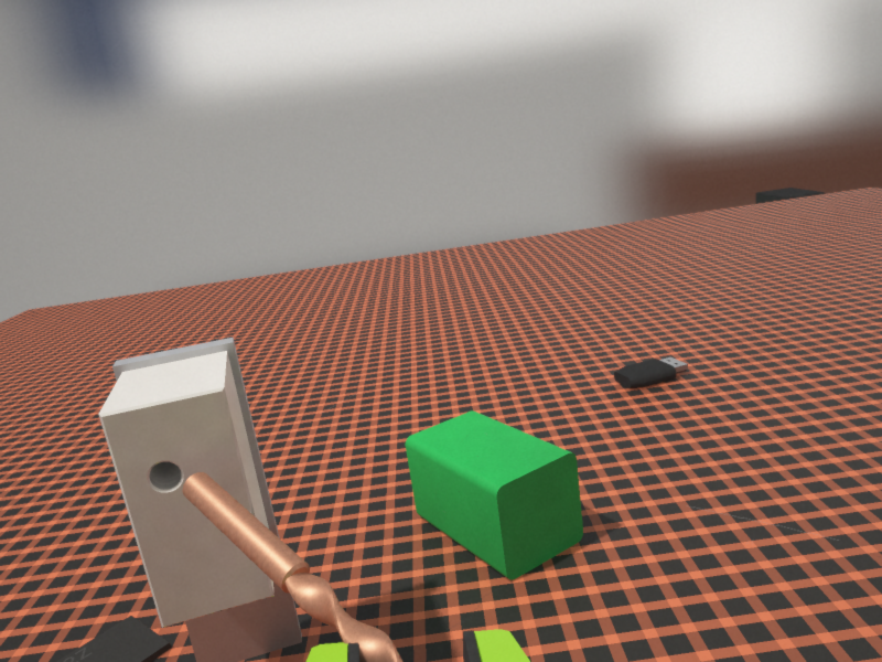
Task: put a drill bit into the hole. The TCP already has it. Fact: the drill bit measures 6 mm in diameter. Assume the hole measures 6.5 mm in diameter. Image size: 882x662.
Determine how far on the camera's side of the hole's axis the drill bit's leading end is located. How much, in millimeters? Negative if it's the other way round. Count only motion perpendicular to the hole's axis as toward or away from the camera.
2.8
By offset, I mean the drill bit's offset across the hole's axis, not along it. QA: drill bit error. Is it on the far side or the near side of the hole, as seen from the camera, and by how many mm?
Near side, 2.8 mm
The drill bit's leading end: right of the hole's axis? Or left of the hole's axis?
Right
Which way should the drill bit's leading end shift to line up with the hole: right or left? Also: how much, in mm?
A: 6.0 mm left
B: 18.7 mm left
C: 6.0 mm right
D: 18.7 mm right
A
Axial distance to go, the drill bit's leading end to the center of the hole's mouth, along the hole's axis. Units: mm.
7.9 mm
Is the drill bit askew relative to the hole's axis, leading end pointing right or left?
Left
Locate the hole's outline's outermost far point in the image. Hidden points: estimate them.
(162, 490)
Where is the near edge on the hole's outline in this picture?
(168, 462)
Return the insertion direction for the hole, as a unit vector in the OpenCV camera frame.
[-0.27, -0.23, 0.94]
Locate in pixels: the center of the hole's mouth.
(165, 476)
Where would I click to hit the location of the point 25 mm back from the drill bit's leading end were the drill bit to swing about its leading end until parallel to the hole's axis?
(185, 547)
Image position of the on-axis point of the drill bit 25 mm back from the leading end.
(264, 548)
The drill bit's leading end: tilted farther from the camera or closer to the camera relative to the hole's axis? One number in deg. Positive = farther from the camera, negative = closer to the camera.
-4
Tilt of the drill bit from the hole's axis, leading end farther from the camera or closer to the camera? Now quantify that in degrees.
4° closer
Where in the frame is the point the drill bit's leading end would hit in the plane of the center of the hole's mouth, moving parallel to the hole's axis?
(197, 468)
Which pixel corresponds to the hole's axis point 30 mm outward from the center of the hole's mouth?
(147, 550)
